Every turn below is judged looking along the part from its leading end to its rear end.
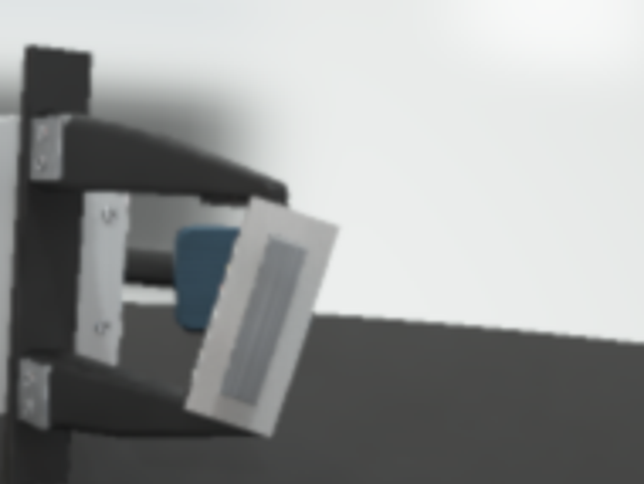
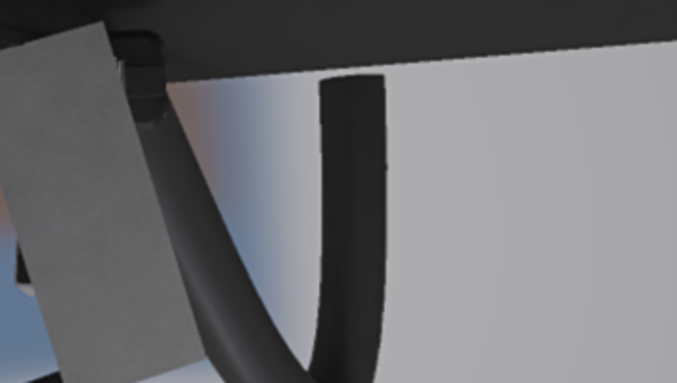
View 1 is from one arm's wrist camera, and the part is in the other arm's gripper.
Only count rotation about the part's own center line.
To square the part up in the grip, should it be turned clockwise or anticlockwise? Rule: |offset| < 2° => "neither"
anticlockwise
